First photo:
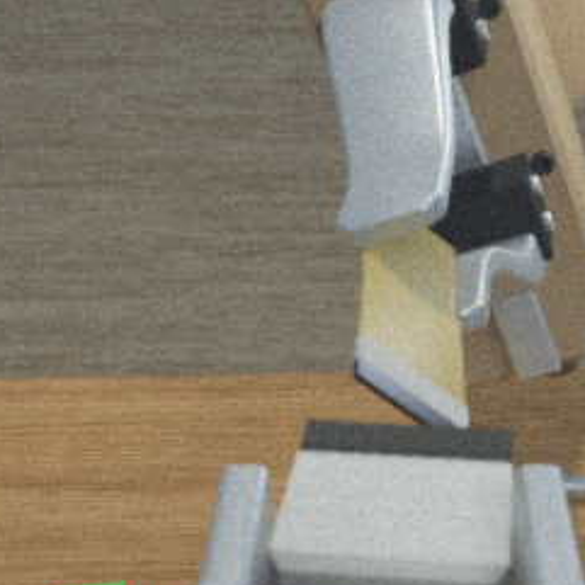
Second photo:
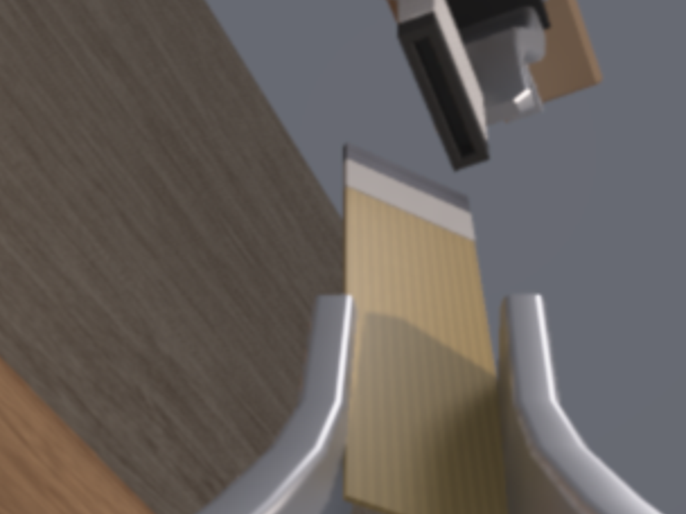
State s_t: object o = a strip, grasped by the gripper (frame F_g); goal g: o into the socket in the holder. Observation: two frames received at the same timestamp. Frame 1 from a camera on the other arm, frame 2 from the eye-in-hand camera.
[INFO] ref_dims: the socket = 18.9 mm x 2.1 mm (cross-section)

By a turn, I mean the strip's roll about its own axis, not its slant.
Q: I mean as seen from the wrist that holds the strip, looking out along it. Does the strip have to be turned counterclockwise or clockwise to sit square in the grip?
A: counterclockwise
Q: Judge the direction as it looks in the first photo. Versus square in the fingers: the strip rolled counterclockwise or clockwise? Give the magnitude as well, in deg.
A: 30° counterclockwise
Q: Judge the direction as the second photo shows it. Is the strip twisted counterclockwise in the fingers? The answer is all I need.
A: no
